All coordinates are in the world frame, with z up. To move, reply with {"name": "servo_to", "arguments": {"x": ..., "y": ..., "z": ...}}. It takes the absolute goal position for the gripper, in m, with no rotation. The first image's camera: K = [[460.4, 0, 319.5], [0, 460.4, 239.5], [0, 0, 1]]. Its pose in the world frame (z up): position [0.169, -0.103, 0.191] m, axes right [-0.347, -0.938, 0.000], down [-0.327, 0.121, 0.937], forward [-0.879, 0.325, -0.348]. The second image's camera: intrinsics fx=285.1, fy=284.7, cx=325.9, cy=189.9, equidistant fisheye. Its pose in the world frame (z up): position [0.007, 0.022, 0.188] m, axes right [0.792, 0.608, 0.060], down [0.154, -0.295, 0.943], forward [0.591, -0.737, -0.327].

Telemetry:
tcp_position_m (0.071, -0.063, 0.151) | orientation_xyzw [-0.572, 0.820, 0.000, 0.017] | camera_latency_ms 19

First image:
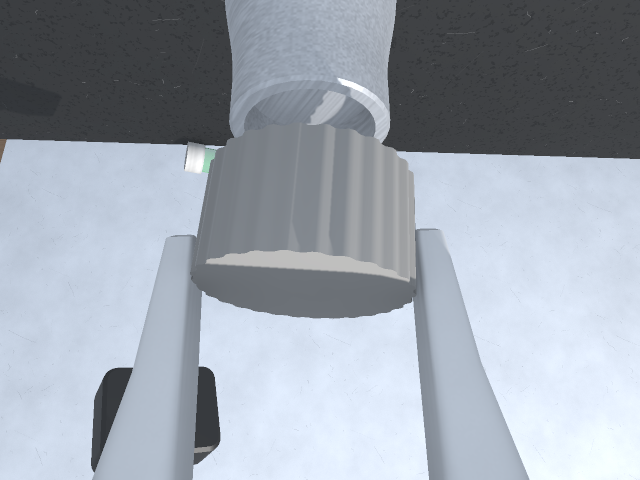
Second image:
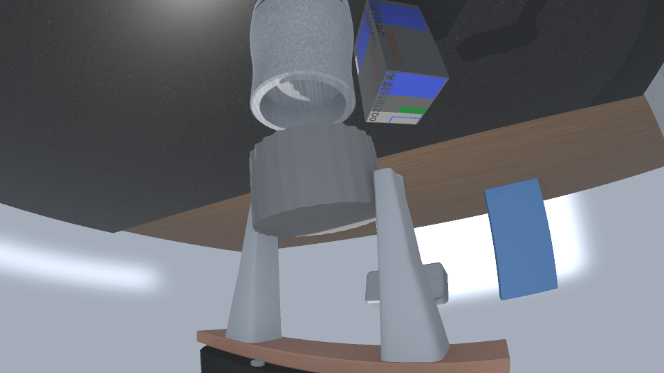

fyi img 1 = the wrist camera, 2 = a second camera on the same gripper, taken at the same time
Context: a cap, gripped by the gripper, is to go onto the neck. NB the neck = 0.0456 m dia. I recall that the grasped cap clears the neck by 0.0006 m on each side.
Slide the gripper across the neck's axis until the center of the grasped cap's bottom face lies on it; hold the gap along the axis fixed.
{"name": "servo_to", "arguments": {"x": 0.065, "y": -0.060, "z": 0.151}}
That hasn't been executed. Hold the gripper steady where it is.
{"name": "servo_to", "arguments": {"x": 0.071, "y": -0.063, "z": 0.151}}
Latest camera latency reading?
19 ms
